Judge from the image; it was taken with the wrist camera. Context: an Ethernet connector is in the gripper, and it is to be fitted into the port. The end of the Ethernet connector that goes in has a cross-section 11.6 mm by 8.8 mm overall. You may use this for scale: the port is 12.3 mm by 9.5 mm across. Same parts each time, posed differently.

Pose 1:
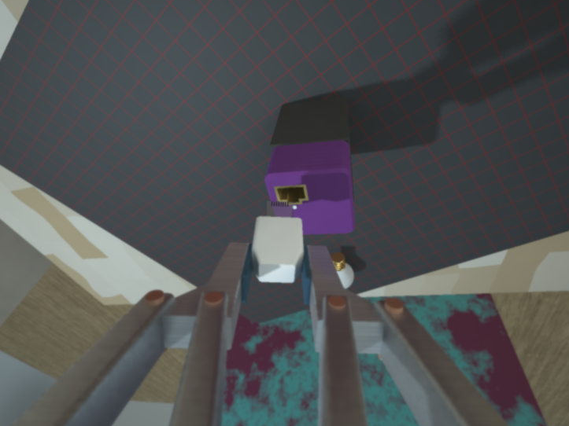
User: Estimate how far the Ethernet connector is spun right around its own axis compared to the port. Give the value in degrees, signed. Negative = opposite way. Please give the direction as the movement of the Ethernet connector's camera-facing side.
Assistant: 13

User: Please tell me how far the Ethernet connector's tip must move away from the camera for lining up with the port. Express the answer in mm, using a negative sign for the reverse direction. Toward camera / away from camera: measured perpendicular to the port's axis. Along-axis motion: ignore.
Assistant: -3.6

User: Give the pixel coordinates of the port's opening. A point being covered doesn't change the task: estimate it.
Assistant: (291, 193)

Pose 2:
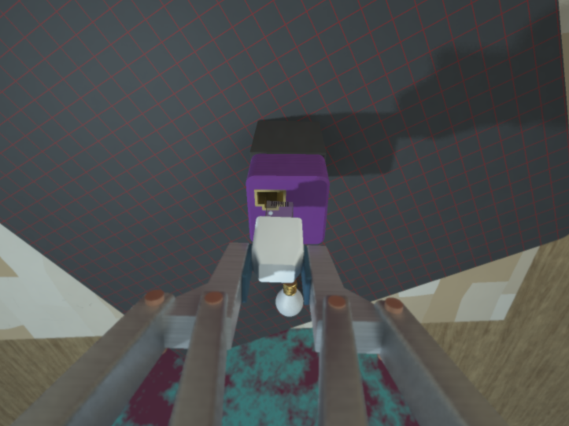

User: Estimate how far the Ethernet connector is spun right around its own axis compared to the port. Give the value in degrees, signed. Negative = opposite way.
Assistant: 2

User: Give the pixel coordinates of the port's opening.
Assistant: (270, 198)

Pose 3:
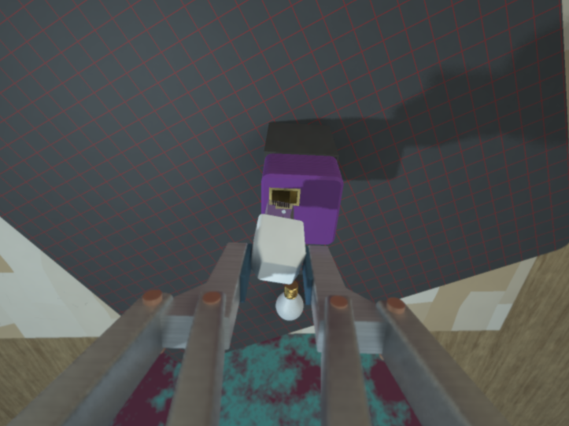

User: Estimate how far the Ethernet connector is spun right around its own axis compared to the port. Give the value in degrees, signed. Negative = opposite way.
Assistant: 10

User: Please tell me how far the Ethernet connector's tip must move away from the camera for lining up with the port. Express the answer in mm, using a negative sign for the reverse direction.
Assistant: 0.1

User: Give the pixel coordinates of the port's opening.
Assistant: (284, 196)
